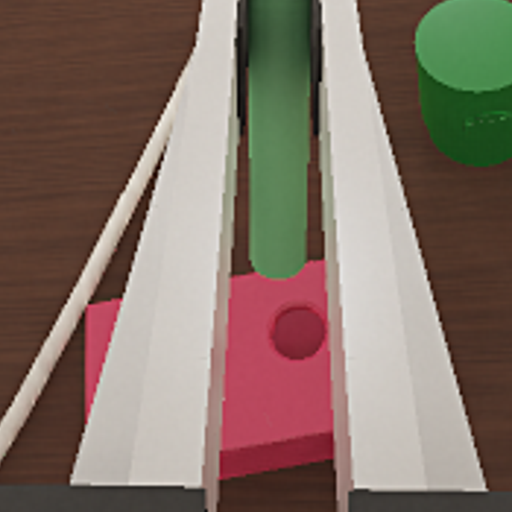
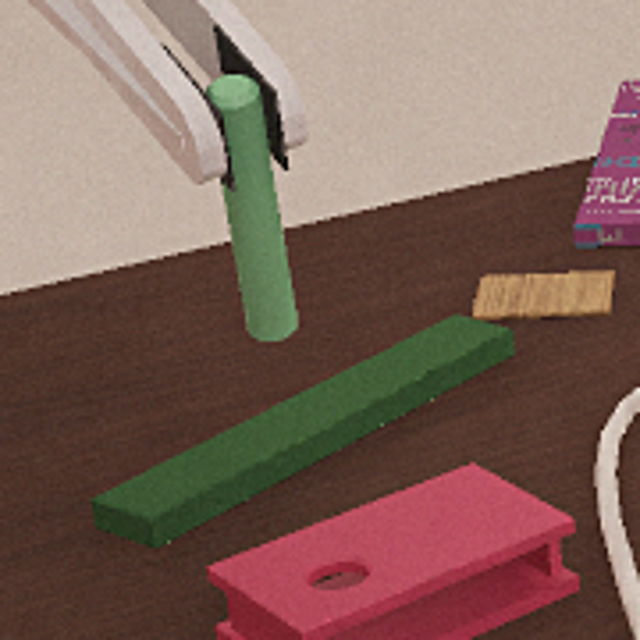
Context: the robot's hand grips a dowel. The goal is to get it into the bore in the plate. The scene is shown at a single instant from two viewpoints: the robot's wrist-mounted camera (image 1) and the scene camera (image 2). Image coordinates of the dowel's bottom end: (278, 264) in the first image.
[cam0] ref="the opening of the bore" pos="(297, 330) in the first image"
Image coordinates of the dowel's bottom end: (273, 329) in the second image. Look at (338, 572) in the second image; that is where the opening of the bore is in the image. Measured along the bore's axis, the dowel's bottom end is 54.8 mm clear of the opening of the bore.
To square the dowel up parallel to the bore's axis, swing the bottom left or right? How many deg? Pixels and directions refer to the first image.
14° right
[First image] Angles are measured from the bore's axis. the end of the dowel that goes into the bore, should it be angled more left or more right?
right
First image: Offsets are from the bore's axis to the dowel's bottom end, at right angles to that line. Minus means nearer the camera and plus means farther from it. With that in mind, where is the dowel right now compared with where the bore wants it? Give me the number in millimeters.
-10.7 mm
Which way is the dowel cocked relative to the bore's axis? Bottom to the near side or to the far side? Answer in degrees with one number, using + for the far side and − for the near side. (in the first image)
-15
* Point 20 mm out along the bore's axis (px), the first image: (284, 293)
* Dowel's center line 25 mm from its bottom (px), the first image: (278, 160)
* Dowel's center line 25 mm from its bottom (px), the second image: (257, 240)
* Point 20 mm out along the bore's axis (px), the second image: (328, 489)
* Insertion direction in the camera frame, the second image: [0.03, 0.93, 0.36]
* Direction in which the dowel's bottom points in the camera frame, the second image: [-0.03, 0.75, 0.66]
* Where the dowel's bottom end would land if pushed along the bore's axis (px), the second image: (302, 560)
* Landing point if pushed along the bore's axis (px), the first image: (315, 372)
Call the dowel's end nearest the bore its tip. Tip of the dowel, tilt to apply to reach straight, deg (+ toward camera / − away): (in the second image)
20°
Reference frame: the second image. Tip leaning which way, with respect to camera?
Away from the camera.
